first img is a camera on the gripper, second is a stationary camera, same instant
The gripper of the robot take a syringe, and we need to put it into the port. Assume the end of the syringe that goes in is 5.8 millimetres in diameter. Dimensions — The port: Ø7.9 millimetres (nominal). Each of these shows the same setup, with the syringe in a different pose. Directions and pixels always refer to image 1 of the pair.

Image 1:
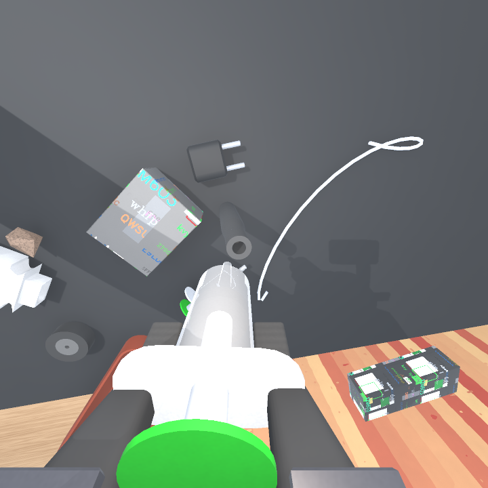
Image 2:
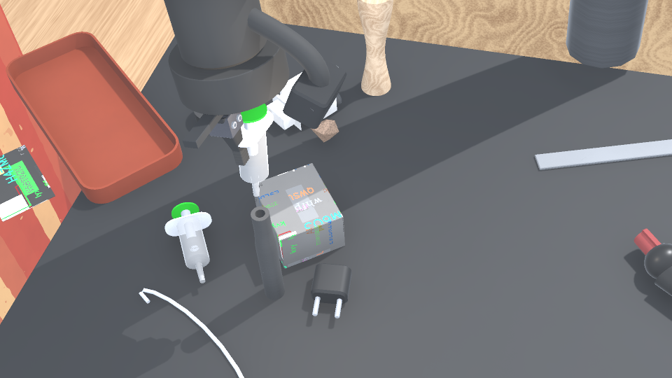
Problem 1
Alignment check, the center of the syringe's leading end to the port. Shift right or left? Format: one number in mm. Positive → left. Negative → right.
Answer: -8.4

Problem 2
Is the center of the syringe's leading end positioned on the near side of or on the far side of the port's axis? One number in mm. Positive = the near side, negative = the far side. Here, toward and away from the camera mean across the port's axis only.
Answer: -3.2

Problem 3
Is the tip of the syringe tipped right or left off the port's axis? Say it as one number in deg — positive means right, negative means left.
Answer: 7
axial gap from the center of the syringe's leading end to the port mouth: 12.4 mm

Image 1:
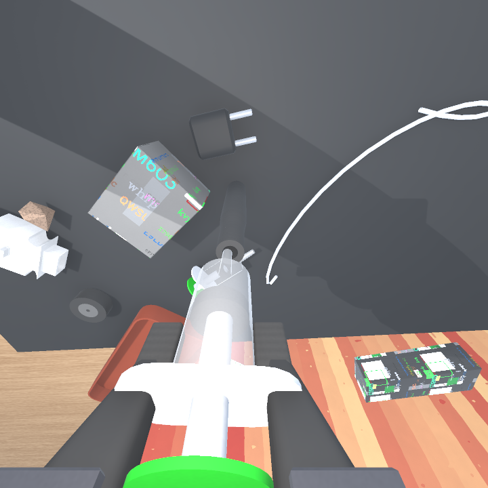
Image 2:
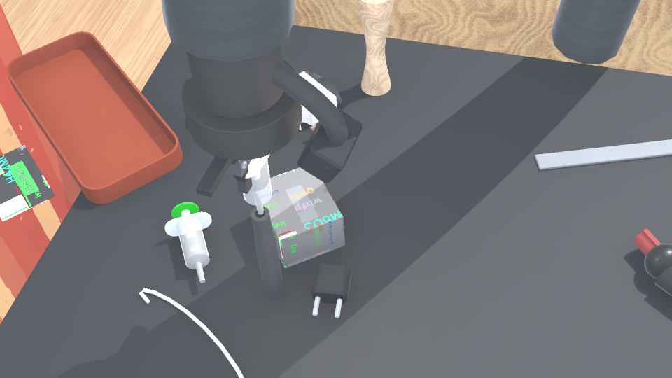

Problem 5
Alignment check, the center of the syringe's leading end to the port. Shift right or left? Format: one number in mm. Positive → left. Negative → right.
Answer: -1.3

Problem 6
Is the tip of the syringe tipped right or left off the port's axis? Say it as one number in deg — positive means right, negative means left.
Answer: 0
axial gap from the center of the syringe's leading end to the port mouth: 0.2 mm
